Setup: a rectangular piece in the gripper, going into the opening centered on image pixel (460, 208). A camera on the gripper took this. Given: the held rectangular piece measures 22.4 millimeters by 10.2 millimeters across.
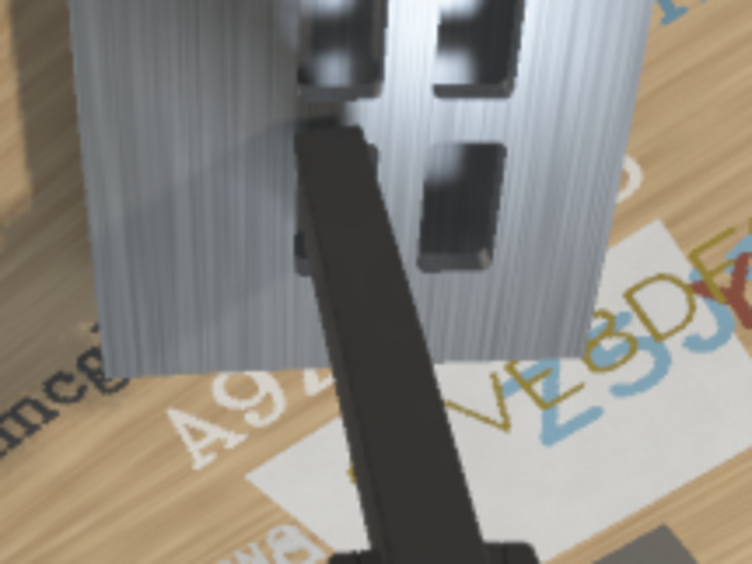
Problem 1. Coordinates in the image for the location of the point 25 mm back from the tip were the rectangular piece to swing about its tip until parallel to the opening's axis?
(351, 285)

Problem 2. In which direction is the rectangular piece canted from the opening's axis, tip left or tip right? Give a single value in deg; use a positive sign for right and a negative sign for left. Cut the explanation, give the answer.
-1

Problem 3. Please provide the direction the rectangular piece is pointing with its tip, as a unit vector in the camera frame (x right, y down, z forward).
[-0.17, -0.76, 0.63]

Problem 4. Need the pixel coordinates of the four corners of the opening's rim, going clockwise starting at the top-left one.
(427, 141), (508, 141), (490, 271), (415, 273)

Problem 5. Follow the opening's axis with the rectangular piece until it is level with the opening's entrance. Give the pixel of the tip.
(329, 173)

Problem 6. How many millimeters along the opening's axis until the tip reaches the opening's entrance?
4.3 mm

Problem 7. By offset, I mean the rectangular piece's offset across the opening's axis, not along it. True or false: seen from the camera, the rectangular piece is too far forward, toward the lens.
True

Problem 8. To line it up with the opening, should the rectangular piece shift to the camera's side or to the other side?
the other side

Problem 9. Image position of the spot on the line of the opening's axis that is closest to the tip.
(465, 223)

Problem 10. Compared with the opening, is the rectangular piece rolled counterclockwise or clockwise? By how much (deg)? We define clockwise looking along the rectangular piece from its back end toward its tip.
6° counterclockwise

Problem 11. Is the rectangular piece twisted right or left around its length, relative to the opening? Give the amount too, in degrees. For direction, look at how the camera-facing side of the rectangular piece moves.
6° left

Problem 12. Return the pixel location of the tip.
(332, 187)

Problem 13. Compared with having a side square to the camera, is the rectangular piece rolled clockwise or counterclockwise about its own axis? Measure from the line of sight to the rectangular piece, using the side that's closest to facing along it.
Clockwise

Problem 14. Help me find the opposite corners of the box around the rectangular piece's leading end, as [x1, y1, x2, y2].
[295, 125, 366, 246]

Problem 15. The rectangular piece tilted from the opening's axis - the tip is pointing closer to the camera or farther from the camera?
Closer

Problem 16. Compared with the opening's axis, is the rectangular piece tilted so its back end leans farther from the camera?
Yes
